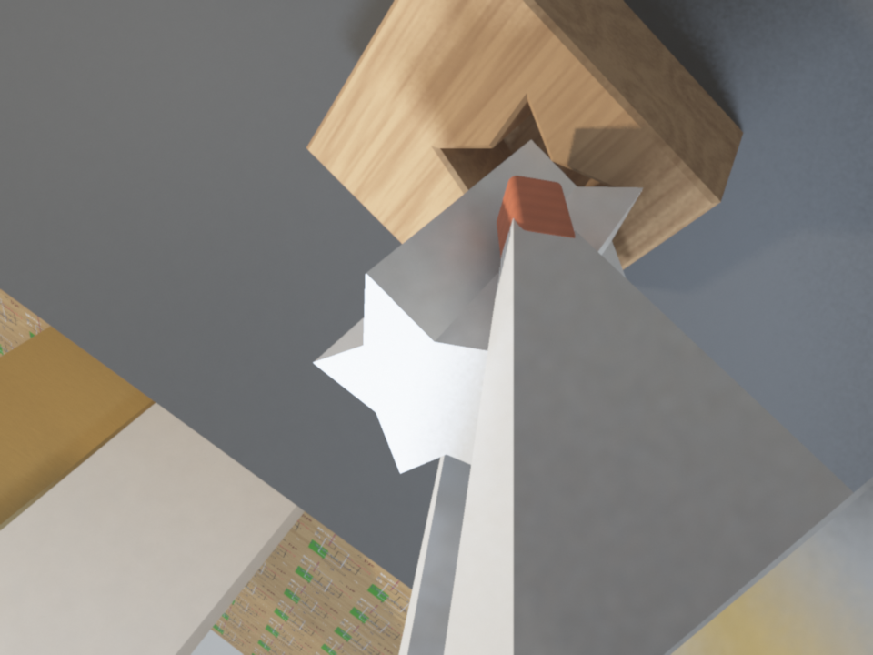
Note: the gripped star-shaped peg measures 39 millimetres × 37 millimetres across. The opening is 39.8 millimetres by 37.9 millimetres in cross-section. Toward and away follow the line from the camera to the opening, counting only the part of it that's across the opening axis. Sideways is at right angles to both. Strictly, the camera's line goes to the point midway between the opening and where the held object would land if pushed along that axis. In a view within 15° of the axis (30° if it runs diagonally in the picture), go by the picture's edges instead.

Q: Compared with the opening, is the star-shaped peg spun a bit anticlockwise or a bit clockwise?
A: anticlockwise
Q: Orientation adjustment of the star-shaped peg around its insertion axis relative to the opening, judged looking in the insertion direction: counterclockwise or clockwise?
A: clockwise
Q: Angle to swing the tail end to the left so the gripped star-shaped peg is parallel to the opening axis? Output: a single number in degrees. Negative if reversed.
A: -3
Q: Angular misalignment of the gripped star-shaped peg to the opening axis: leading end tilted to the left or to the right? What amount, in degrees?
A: 3 degrees right
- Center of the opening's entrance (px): [515, 195]
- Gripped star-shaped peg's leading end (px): [559, 232]
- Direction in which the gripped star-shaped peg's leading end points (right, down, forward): [0.49, -0.52, 0.70]
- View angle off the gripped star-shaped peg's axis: 32 degrees
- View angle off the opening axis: 32 degrees
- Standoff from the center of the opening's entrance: 8 mm
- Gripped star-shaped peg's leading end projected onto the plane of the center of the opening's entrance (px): [570, 217]
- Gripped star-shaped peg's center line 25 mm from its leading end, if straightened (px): [516, 292]
